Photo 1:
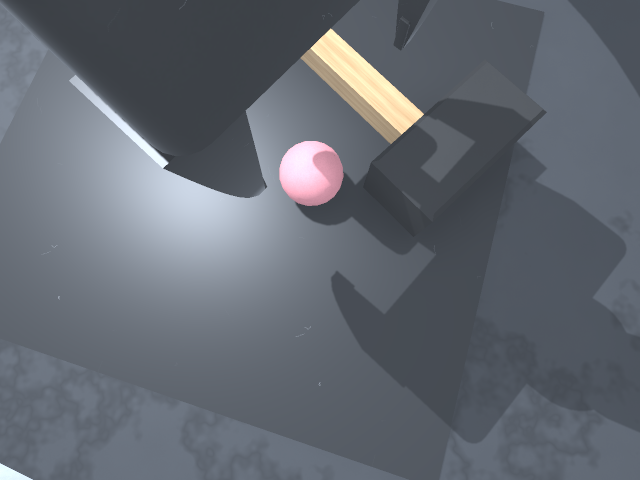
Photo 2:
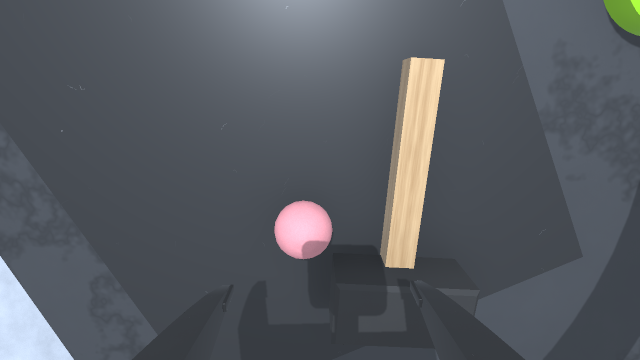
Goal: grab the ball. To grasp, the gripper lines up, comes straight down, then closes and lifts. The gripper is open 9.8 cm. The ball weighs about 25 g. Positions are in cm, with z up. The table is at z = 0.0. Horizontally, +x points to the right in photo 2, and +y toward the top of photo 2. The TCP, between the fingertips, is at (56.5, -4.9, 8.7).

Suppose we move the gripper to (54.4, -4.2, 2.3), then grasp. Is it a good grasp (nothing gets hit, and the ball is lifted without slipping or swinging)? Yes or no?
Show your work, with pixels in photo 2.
Open fingertips: (225, 230) and (358, 227)
Their height above the table: 2.3 cm
Way in: clear.
The fingers overlap it by 2.0 cm from their tips.
Width at the pads: 4.2 cm
Once gripped, the pads press on it about 10° from head-on.
Weight: about 25 g
Center of mass: (303, 229), 0.2 cm horizontally from the middle of where it's gripped
The pads can hold that.
Answer: Yes
